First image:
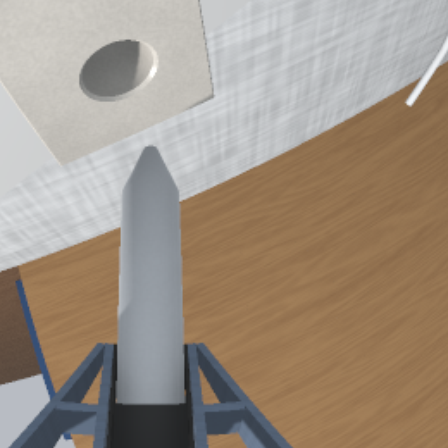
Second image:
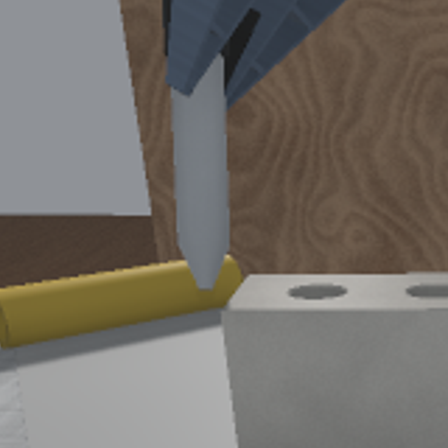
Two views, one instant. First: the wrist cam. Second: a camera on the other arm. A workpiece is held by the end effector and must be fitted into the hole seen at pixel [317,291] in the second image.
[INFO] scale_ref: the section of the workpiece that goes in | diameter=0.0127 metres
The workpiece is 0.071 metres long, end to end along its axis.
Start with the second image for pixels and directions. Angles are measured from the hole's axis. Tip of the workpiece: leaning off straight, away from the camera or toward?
Toward
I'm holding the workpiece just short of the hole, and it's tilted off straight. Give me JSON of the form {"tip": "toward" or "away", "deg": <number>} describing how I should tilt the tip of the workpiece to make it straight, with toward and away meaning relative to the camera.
{"tip": "away", "deg": 21.4}
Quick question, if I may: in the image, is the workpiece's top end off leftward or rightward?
It is off 4.1° rightward.
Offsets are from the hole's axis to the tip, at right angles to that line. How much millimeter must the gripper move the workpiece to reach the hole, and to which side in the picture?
27.5 mm to the right
